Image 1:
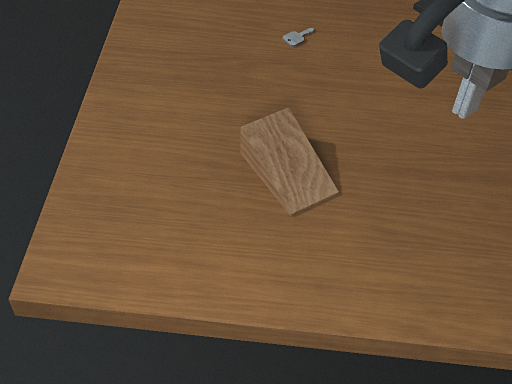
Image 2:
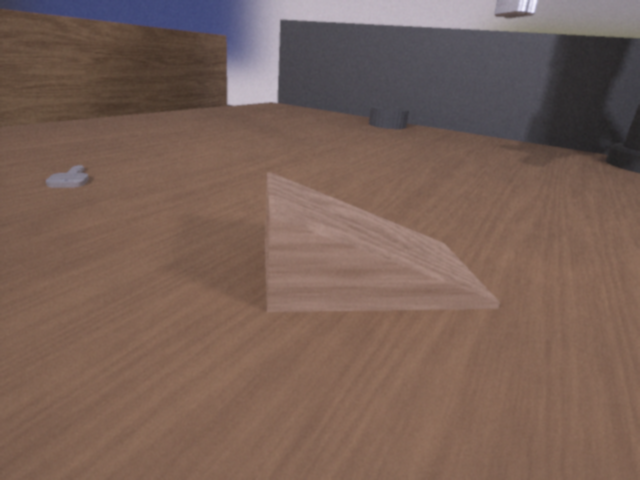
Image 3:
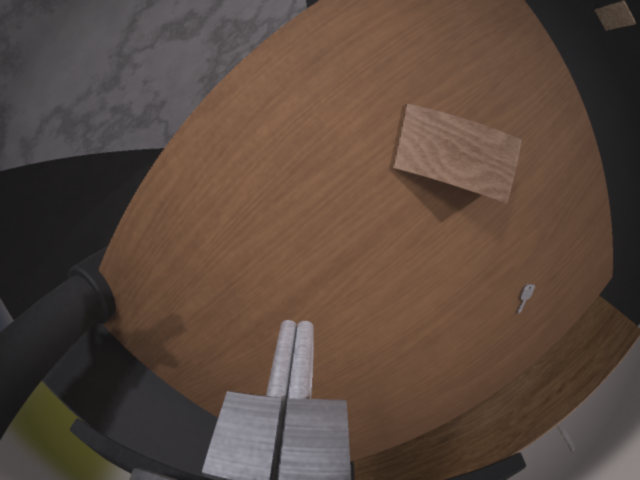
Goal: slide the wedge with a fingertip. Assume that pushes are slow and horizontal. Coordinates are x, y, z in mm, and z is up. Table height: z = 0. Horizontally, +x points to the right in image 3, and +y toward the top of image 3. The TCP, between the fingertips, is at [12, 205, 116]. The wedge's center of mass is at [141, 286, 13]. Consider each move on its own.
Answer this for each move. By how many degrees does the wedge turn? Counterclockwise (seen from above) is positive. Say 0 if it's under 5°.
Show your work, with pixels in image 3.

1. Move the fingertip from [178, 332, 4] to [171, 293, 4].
Center of mass: [469, 156]
Path: [498, 112] to [490, 153]
Looking along the push, its line passes 28 mm left of the center of mass.
Pushing on the left turns it clockwise.
Answer: -24

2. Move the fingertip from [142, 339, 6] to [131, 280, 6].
Center of mass: [469, 156]
Path: [466, 96] to [454, 162]
Looking along the push, its line passes 9 mm right of the center of mass.
Pushing on the right turns it counterclockwise.
Answer: 25
